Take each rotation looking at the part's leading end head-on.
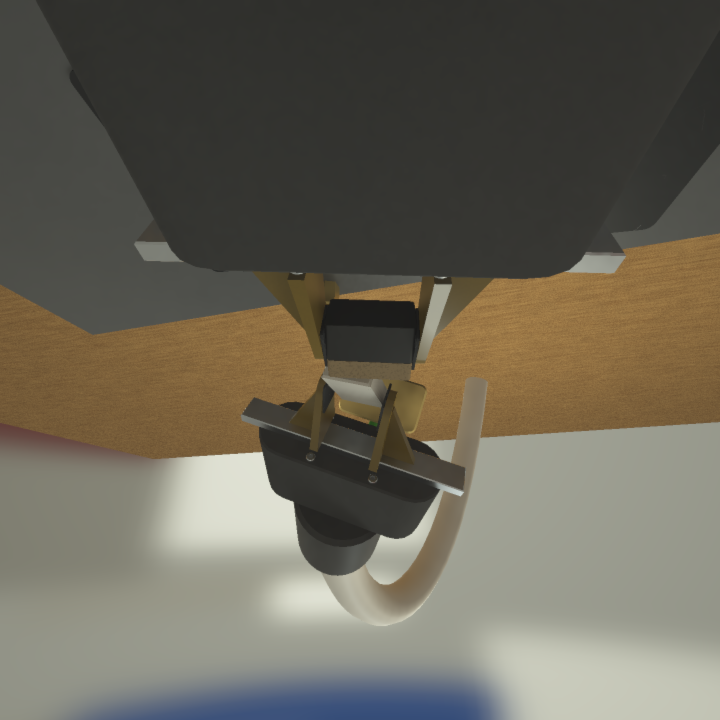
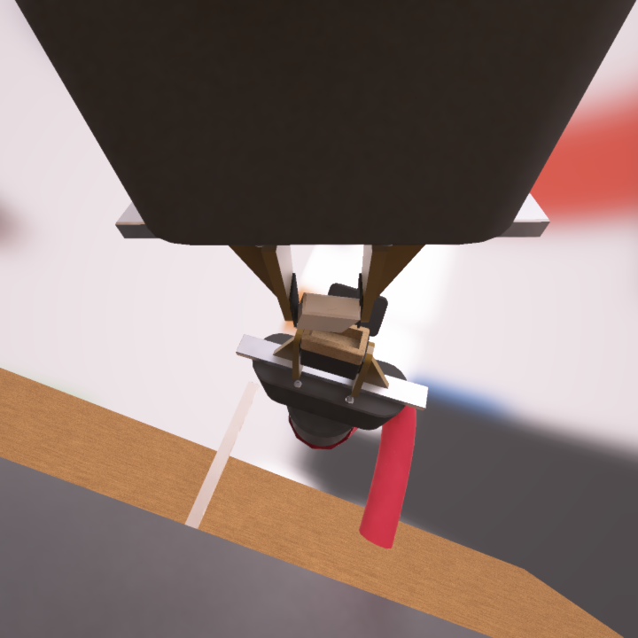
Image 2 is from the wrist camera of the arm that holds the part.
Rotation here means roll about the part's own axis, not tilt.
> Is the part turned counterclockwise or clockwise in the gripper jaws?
Counterclockwise
